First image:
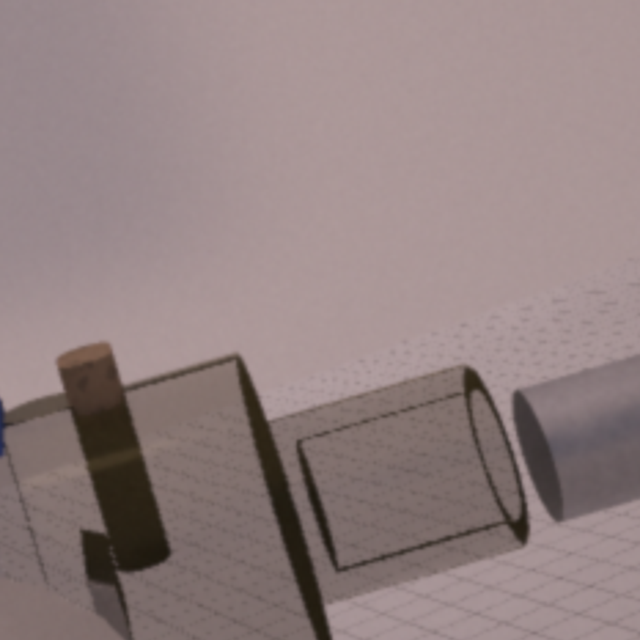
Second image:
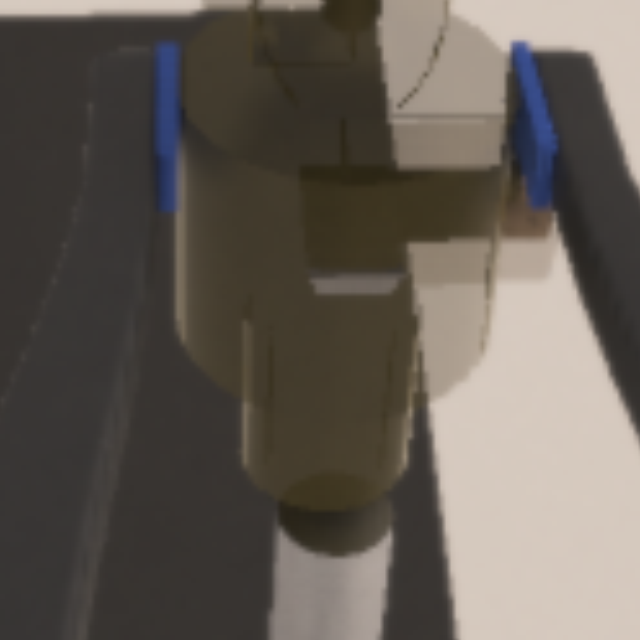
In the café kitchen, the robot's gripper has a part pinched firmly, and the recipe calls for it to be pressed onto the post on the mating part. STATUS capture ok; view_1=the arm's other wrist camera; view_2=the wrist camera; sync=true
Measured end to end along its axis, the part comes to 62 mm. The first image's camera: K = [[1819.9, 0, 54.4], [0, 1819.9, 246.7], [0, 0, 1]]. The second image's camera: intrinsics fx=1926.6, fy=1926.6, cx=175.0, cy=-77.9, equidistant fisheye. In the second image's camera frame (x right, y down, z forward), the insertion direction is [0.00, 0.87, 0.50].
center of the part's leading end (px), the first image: (495, 454)
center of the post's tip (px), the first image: (537, 456)
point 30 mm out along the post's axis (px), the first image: (176, 560)
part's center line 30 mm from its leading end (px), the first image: (150, 554)
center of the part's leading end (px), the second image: (324, 453)
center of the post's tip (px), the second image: (335, 513)
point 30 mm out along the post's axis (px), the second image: (354, 274)
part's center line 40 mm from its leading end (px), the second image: (346, 116)
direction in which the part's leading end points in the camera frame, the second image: [0.00, 0.87, 0.50]
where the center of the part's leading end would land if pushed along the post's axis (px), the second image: (323, 467)
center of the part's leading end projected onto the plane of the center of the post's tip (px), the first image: (518, 447)

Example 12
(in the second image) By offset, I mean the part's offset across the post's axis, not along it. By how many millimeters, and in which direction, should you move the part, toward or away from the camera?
6.1 mm toward the camera

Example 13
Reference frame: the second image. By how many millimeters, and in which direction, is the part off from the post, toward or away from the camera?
6.1 mm away from the camera

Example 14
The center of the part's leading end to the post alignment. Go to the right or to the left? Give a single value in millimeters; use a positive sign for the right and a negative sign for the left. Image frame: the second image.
1.5
